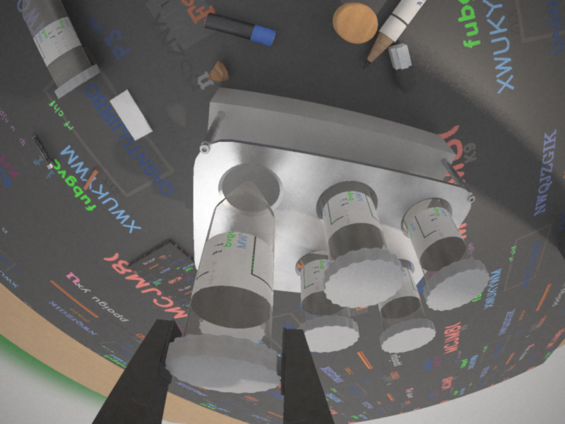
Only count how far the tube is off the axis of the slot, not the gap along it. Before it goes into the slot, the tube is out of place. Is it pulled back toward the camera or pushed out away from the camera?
Pulled back
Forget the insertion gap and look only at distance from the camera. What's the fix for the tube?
Move it away from the camera.
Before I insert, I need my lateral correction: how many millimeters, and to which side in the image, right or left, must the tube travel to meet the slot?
1 mm, right
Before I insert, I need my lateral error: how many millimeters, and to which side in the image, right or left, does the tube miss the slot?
1 mm, left
